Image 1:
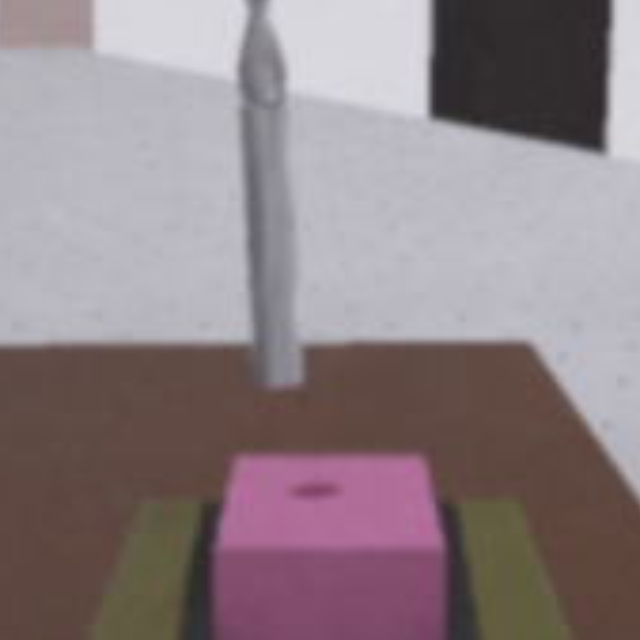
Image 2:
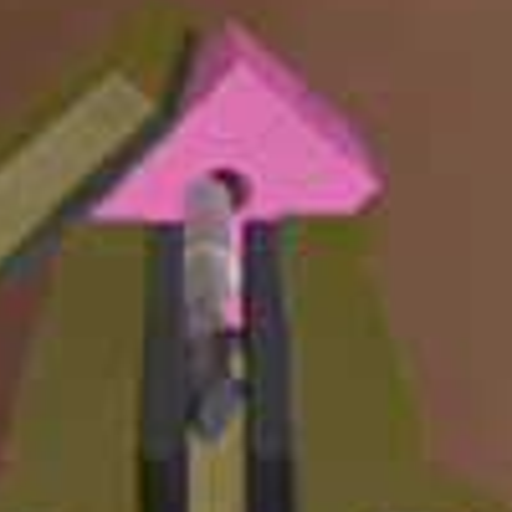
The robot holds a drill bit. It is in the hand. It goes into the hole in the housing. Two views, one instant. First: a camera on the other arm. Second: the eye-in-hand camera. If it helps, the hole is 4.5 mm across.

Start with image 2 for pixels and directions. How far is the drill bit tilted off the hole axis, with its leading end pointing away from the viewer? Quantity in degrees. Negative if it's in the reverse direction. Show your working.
If it were straight, the drill bit would be seen about 17° from end-on
It's seen about 13° from end-on
Its tail end leans 17 - 13 = 4° toward the viewer, so its leading end points away from the viewer
So: +4
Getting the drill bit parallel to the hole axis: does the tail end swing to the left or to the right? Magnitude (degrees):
0°
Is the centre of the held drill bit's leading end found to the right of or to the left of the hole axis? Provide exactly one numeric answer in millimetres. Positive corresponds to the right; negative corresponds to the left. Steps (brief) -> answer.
Leading end at (204, 199), hole at (224, 192)
Gap along the axis ≈ 9.0 mm
Pushed straight in, it lands at (202, 170)
Its miss has a component of 20.5 px to the left
Scale that way ≈ 10.8 px/mm
Offset = 20.5 / 10.8 = 1.9 mm
So: -1.9
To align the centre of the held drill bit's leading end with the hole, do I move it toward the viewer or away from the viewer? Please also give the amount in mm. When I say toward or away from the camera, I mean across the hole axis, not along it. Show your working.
Image 2: leading end at (204, 199), hole at (224, 192)
Image 1: leading end at (278, 385), hole at (313, 487)
Let g be the gap along the axis, d the offset away from image 2's camera, and s the offset to the right in image 2
s ≈ -1.9 mm
In image 2 it looks 0.4 mm out along the axis: 0.29 g + 0.96 d + 0.02 s = 0.4
In image 1 it looks 8.6 mm out along the axis: 0.95 g - 0.21 d + 0.22 s = 8.6
Solving: g = 9.0 mm, d = -2.3 mm
So: 2.3 mm away
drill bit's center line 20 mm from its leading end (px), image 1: (266, 154)
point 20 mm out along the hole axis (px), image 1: (313, 260)
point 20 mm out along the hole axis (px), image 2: (232, 264)
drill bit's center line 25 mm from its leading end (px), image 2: (208, 277)
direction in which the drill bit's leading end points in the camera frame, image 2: [-0.06, -0.04, 1.00]
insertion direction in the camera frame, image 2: [-0.06, -0.11, 0.99]
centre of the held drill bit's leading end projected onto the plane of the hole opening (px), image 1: (279, 487)
